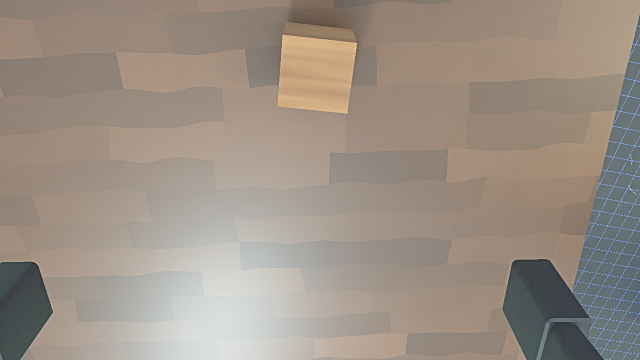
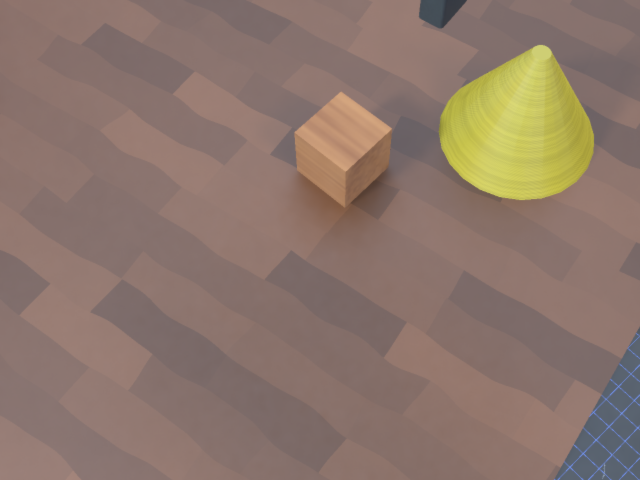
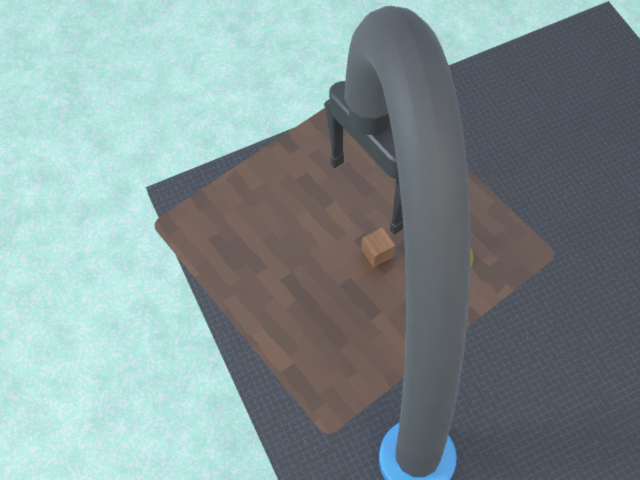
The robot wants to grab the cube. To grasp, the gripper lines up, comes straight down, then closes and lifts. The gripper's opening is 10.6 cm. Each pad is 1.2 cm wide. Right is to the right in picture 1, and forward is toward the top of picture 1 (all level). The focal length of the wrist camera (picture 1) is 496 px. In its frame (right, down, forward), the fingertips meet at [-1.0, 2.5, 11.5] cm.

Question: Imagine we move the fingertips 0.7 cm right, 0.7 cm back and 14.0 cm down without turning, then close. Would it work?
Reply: No.

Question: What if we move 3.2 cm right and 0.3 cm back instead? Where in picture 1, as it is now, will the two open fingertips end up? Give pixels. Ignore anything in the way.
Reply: [185, 298] and [638, 295]

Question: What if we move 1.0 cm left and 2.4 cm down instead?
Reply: [54, 230] and [440, 228]
